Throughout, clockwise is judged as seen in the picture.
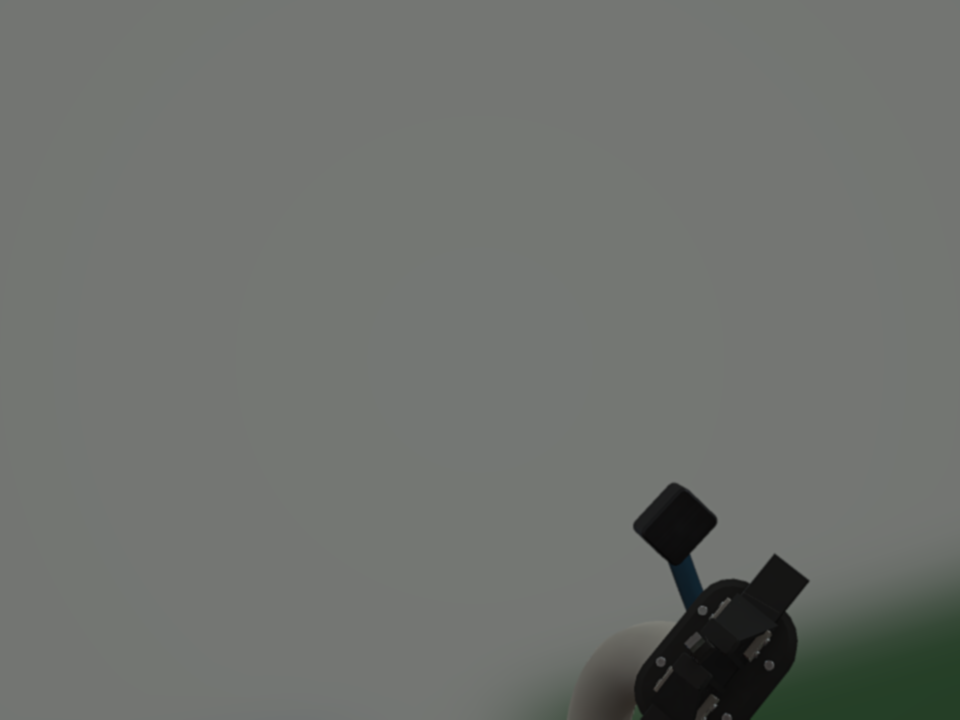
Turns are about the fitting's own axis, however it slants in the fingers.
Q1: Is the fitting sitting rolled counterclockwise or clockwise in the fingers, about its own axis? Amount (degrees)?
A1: Clockwise, 7.7°
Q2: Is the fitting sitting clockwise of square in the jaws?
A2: Yes
